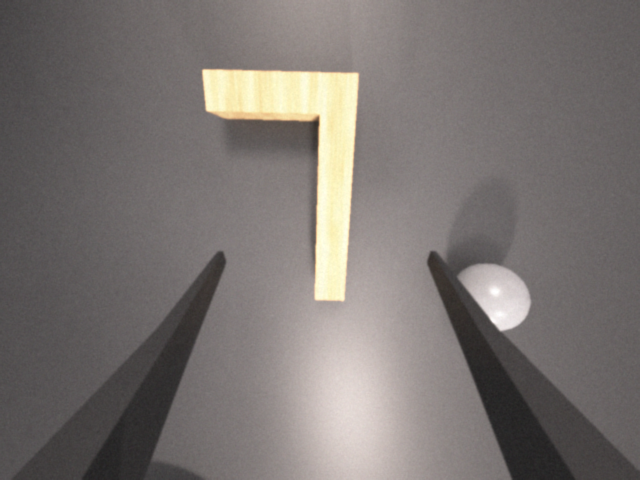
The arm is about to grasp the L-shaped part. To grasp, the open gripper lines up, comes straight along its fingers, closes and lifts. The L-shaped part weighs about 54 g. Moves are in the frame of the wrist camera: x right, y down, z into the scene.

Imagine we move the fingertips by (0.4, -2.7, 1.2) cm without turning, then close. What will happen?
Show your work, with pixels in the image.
Open fingertips: (239, 206) and (425, 205)
Their height above the table: 3.5 cm
Way in: clear.
Between the pads: nothing. They close 0.9 cm short of it.
Answer: The fingers miss it, and close on air.
